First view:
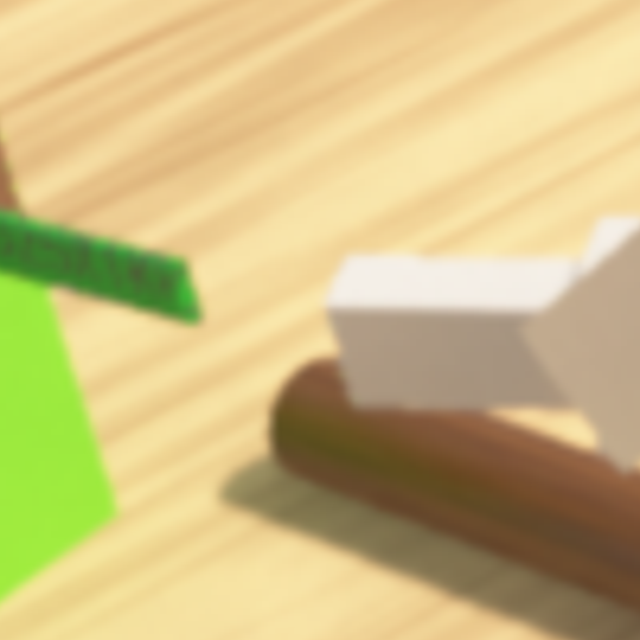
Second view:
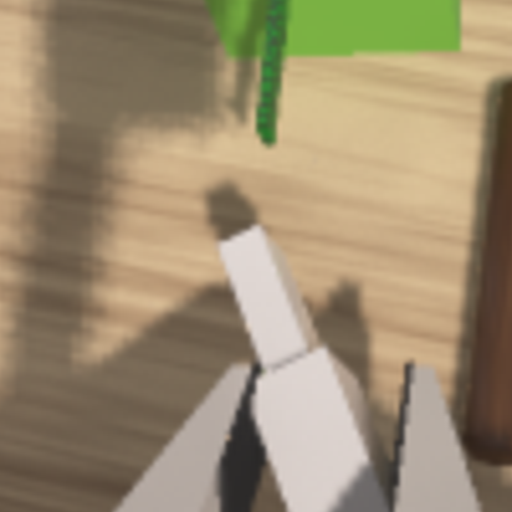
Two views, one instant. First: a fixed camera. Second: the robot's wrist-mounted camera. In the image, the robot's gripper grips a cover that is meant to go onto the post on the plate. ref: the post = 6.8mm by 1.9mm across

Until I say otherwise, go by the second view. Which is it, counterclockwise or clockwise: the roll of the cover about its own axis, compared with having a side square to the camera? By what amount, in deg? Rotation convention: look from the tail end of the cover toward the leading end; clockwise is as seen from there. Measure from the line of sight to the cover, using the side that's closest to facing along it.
Unclear from this view: probably between 5° clockwise and 25° counterclockwise. I'd look again from closer, or from another side.

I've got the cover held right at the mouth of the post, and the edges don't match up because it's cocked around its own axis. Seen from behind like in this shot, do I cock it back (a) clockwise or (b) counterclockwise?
a

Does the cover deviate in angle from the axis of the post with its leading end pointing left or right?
Left

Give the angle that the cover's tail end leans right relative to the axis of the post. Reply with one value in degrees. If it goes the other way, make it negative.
+24

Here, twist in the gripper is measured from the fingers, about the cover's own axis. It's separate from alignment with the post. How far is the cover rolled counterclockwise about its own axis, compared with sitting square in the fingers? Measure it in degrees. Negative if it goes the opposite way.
+11

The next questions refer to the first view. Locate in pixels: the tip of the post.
[188, 292]

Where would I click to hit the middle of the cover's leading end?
[349, 331]

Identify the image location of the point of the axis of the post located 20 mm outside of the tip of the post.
[360, 339]

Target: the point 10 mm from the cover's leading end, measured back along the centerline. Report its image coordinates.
[465, 334]

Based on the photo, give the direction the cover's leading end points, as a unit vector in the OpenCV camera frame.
[-0.99, -0.01, 0.16]

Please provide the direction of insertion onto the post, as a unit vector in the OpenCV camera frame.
[-0.84, -0.16, 0.51]

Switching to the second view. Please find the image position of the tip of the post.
[265, 135]

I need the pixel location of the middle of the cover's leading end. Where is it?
[251, 248]

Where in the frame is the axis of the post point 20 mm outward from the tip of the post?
[251, 256]

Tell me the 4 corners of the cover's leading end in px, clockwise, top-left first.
[215, 243], [258, 223], [284, 252], [244, 272]

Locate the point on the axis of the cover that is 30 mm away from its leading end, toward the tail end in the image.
[324, 439]

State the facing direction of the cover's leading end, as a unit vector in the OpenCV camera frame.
[-0.40, -0.80, 0.45]

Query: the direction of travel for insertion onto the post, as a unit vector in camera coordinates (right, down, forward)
[0.00, -0.86, 0.52]

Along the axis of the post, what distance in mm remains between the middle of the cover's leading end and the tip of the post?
19.0 mm

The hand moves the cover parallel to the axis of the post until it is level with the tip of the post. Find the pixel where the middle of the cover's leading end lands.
[263, 133]

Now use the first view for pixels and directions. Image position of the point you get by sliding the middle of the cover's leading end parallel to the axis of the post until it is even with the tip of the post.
[186, 287]
